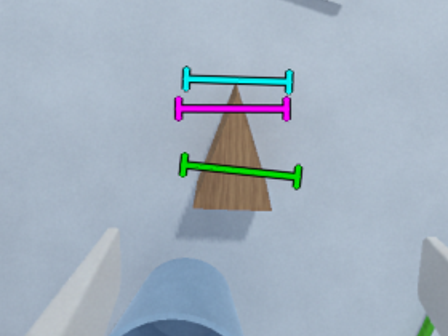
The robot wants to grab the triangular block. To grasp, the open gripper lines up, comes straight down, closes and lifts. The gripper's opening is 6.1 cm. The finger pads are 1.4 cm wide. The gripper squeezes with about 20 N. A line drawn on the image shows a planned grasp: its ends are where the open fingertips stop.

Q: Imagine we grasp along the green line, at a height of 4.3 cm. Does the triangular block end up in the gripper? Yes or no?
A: No
